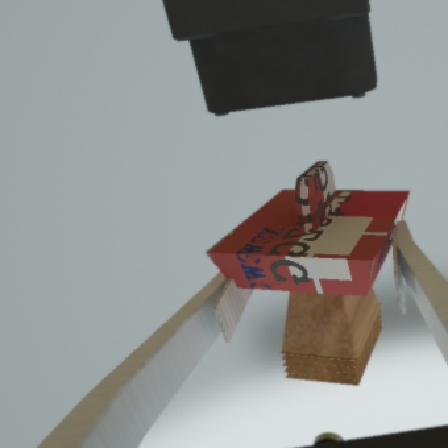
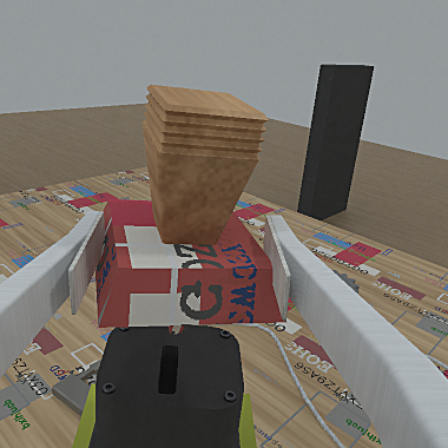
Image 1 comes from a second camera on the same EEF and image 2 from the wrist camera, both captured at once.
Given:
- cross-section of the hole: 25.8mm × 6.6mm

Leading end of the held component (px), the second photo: [171, 316]
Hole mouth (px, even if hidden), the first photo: [299, 94]

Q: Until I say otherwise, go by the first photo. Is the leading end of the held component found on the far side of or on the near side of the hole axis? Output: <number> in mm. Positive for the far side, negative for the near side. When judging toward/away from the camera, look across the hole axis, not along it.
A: -3

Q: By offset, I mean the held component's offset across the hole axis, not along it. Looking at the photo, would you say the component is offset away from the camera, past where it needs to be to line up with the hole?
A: No
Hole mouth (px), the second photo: [168, 368]
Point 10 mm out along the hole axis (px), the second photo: [170, 345]

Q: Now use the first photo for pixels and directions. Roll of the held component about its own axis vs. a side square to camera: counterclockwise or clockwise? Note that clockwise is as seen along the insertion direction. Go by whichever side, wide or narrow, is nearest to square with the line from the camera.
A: Counterclockwise
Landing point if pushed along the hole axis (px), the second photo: [167, 373]
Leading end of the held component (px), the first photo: [313, 169]
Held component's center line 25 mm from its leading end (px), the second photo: [180, 252]
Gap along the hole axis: 25 mm

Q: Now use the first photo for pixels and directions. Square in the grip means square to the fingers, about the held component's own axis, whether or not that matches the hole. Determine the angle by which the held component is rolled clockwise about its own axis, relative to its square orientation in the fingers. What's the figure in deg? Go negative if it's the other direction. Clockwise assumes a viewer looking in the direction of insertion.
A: -14

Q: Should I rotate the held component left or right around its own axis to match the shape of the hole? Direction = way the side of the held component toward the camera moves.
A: Right

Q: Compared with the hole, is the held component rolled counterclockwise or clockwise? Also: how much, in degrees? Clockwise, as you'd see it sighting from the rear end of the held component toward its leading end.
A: 14° counterclockwise
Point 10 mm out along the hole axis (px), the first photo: [305, 124]
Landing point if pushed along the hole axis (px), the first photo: [298, 95]
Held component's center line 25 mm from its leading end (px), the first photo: [321, 236]

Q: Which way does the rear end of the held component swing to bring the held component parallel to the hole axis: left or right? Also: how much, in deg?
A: 3° right

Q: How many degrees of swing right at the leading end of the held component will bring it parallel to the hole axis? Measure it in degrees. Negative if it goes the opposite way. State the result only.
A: -3
